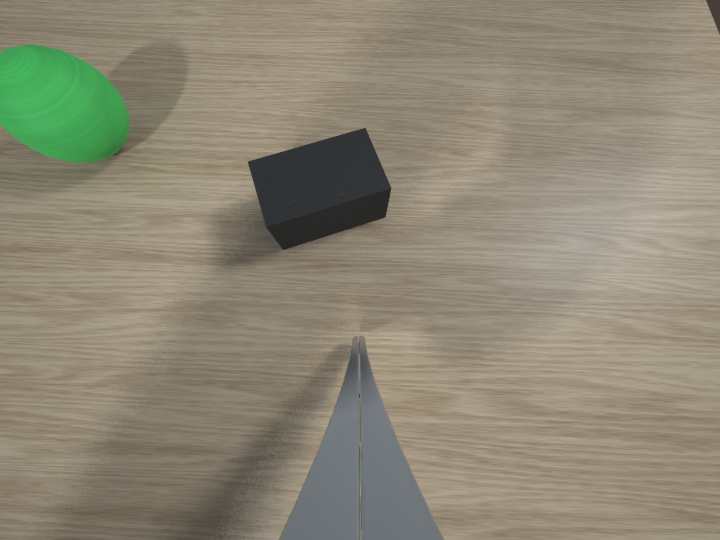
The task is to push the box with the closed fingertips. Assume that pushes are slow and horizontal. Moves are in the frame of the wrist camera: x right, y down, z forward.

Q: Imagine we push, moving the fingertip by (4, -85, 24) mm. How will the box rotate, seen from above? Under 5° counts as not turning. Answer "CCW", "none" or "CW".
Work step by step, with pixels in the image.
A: The push goes from (358, 339) to (365, 192).
In the image, it goes mostly up.
The center of mass is at (322, 191). Projected to the push's height, it's at (324, 200).
The push's line passes right of the center of mass.
Pushing up, right of the center of mass, turns it counterclockwise.
Answer: CCW

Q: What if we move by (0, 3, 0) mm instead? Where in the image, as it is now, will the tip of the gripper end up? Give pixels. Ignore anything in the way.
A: (358, 344)
